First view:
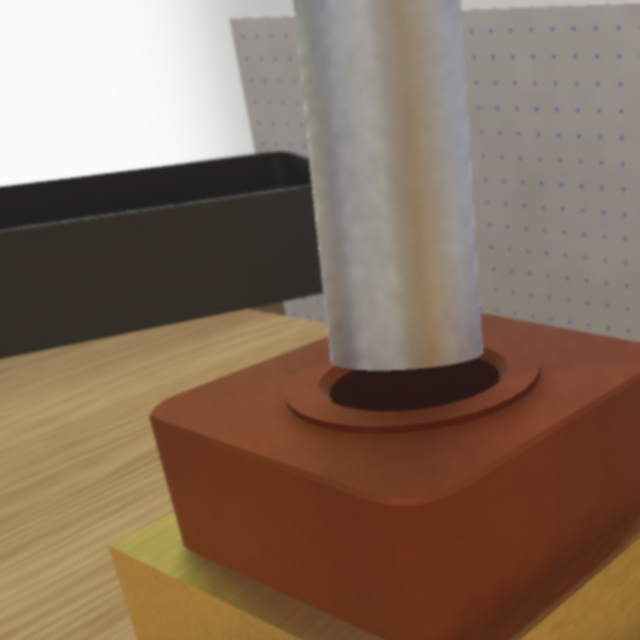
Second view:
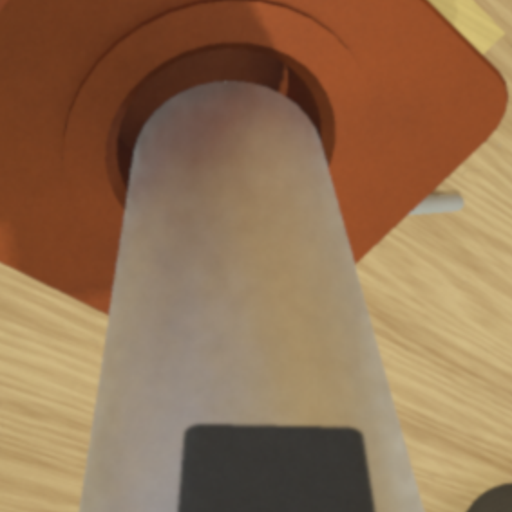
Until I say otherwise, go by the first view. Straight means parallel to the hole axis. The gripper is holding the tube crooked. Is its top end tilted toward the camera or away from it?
away

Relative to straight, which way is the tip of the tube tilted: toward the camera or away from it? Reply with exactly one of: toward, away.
toward

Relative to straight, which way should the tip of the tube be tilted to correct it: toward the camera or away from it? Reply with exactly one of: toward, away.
away

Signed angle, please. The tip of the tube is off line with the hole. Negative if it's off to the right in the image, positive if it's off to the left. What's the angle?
3°

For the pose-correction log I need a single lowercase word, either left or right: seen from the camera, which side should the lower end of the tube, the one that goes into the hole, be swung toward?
right

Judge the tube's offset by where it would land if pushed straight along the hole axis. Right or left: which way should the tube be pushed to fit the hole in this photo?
It should be pushed to the right.

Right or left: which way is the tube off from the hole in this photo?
It's off to the left.
